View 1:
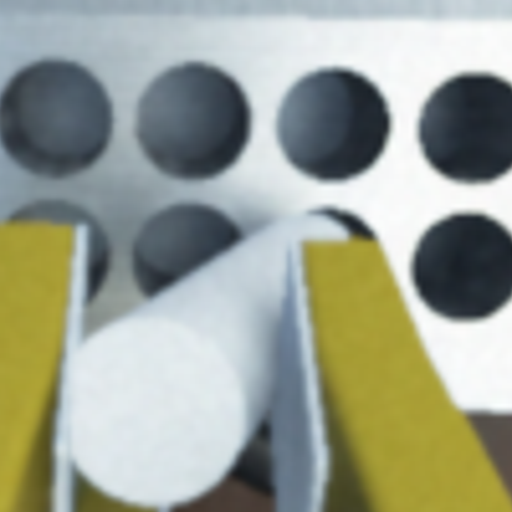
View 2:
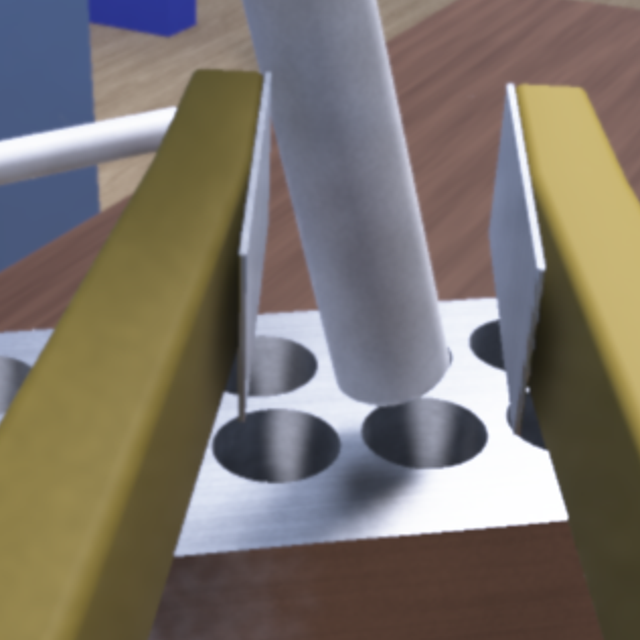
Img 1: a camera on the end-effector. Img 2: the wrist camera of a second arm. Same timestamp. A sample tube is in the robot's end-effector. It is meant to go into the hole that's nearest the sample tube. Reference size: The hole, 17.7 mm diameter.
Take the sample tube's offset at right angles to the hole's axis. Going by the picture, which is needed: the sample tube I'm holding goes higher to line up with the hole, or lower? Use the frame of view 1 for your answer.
lower
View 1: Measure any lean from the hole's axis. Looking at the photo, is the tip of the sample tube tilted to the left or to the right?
To the right.
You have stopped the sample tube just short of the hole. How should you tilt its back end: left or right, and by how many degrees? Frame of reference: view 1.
Right, 12°
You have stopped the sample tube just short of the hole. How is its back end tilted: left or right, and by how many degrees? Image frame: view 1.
Left, 12°
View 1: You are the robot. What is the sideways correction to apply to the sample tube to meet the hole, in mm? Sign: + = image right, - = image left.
+4 mm
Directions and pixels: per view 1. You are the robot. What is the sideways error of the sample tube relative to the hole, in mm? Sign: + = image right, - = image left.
-4 mm
